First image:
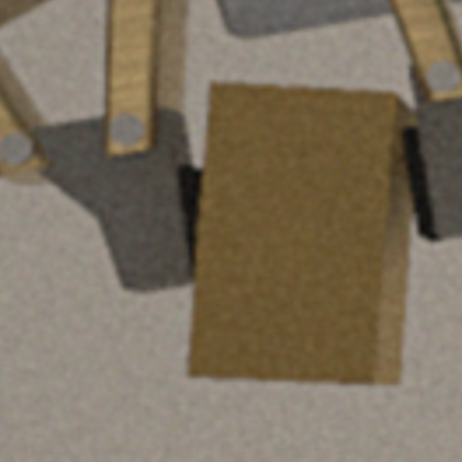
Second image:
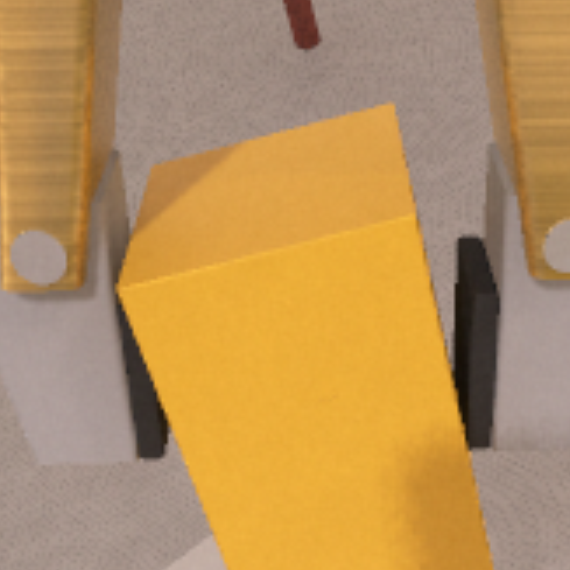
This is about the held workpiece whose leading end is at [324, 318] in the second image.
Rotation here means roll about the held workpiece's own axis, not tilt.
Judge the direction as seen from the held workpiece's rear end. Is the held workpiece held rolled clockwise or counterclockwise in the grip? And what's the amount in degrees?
Counterclockwise, 13°
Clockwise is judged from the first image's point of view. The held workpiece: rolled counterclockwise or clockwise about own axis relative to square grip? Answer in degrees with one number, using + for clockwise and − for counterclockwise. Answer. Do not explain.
13
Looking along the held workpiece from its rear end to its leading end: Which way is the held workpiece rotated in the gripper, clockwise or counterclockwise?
Counterclockwise
